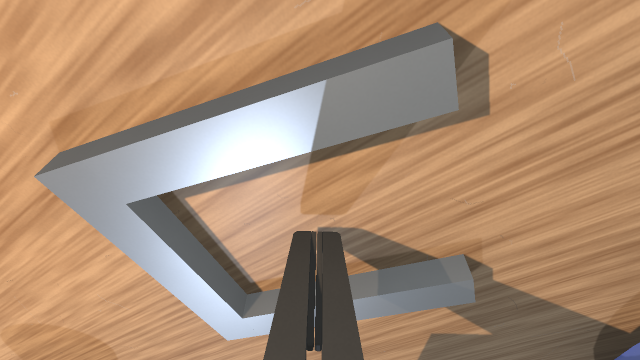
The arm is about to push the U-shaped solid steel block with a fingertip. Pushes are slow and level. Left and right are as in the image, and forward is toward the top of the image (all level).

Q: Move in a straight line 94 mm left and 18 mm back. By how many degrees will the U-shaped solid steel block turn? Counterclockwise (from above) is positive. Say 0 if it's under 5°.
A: 0
